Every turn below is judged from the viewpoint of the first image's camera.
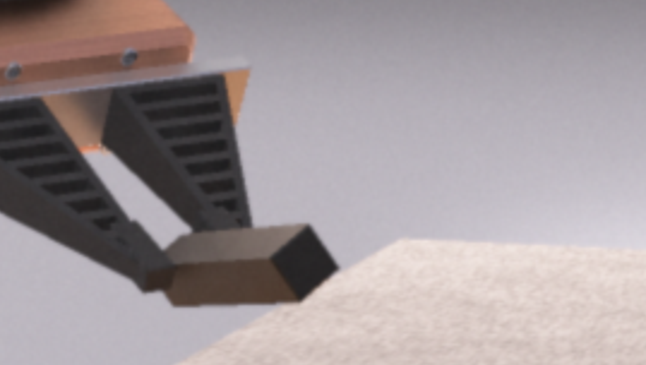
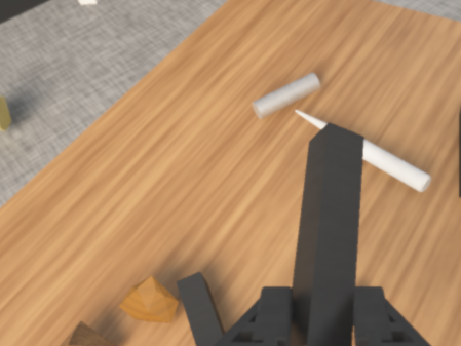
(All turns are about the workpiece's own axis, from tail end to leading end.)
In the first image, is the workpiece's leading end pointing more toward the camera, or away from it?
Toward
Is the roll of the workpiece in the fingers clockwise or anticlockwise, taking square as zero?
Anticlockwise
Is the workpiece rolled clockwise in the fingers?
No
